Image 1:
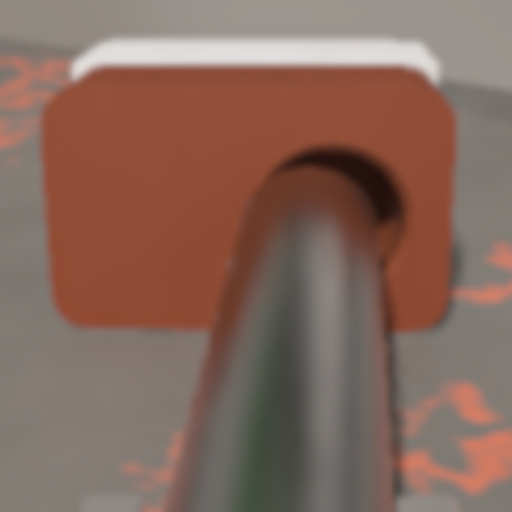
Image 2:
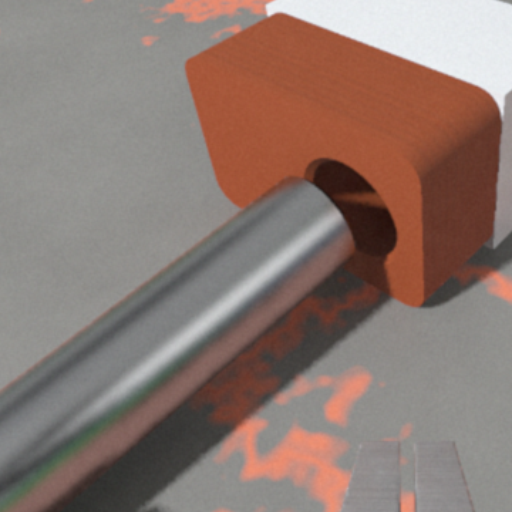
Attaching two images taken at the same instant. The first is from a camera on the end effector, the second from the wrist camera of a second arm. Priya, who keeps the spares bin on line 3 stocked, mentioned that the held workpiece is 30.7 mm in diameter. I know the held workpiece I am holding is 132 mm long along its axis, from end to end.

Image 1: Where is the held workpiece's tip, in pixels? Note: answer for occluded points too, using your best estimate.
(308, 229)
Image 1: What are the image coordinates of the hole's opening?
(333, 223)
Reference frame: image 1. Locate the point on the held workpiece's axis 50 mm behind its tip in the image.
(298, 335)
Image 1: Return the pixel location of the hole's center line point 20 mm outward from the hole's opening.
(335, 252)
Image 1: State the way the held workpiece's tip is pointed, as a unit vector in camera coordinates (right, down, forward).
[0.08, -0.40, 0.91]
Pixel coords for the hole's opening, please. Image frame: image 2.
(349, 213)
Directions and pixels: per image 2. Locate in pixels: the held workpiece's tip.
(321, 216)
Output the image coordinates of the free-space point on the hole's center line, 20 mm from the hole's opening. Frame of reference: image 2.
(301, 251)
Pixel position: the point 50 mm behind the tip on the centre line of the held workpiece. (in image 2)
(186, 324)
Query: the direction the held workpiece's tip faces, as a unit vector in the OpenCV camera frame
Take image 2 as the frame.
[0.66, -0.61, 0.44]
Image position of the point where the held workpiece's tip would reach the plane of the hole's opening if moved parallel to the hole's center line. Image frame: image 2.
(335, 205)
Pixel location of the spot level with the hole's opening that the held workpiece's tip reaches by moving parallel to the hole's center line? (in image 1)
(308, 221)
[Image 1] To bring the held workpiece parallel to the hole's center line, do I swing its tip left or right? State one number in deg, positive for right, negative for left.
-3
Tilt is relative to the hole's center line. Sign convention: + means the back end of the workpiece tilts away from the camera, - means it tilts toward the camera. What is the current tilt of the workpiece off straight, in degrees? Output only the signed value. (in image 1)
+4
